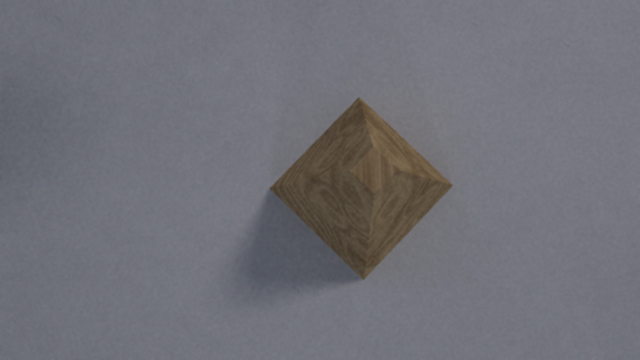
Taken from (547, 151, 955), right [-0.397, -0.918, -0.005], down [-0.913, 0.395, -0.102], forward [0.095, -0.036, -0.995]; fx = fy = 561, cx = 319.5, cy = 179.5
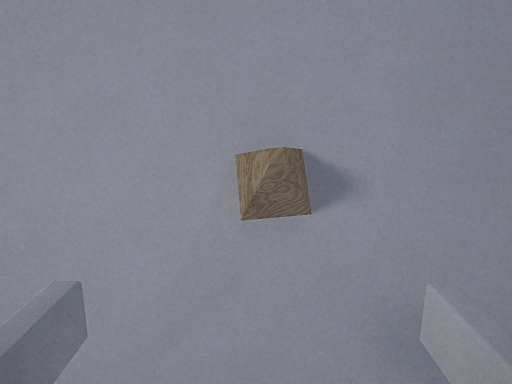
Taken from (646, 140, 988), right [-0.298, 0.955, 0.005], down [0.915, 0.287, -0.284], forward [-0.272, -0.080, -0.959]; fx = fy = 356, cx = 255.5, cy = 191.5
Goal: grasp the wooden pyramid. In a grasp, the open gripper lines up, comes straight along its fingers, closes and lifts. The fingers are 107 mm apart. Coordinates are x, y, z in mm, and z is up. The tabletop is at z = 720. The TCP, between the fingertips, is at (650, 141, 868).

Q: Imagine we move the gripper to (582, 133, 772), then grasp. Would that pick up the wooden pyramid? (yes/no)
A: no

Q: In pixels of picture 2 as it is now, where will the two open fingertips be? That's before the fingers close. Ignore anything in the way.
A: (190, 192) and (359, 194)

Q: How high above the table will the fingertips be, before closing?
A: 52 mm

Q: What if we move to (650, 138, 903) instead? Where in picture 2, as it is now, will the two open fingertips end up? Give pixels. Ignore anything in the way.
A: (6, 308) and (476, 312)
